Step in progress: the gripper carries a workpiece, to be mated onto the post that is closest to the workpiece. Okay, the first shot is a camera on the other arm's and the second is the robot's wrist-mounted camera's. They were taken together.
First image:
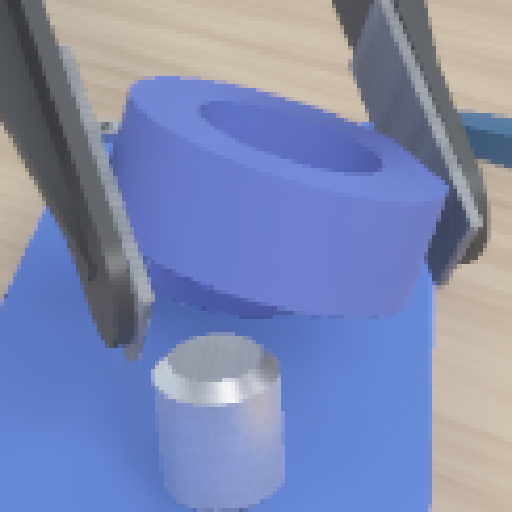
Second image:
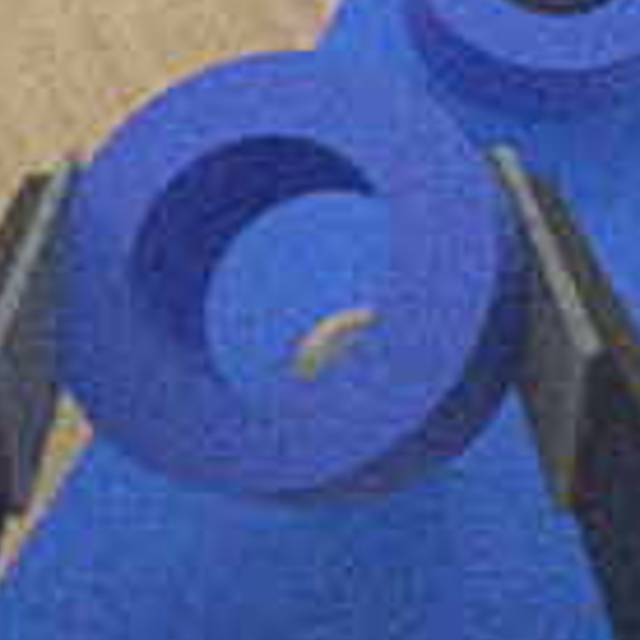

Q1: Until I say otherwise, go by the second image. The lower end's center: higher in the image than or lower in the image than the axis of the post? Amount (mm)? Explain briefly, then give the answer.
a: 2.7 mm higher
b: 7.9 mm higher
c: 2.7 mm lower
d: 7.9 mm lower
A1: Lower end at [320, 303], post at [372, 370]
Gap along the axis ≈ 14.9 mm
Pushed straight on, it lands at [318, 346]
Its miss has a component of 25.1 px toward the top of the picture
Scale that way ≈ 9.15 px/mm
Offset = 25.1 / 9.15 = 2.7 mm
=> a

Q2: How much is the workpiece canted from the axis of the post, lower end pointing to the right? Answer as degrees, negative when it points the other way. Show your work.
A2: Lower end at [320, 303]
10 mm back along its center line: [274, 274]
If it were straight, that would be at [321, 268]
The difference has a component of 47.0 px to the left
At about 12.62 px/mm, that's 47.0 / 12.62 = 3.7 mm
Its tail end leans asin(3.7 / 10) = 22° that way, so its lower end points to the right
=> 22

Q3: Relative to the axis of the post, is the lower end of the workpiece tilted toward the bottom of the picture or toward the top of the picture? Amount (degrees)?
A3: 2° up

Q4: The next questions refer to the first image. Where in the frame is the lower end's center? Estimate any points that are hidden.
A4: [256, 249]

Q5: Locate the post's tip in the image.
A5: [215, 357]

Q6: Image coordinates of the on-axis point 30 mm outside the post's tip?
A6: [196, 130]

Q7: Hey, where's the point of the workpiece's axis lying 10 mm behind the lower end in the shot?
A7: [281, 170]

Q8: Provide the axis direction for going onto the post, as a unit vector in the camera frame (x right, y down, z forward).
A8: [0.01, 0.88, 0.48]

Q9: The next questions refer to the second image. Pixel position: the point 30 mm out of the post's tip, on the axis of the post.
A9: [393, 278]

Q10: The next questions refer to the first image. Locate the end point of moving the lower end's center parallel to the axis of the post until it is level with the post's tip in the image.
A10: [263, 358]
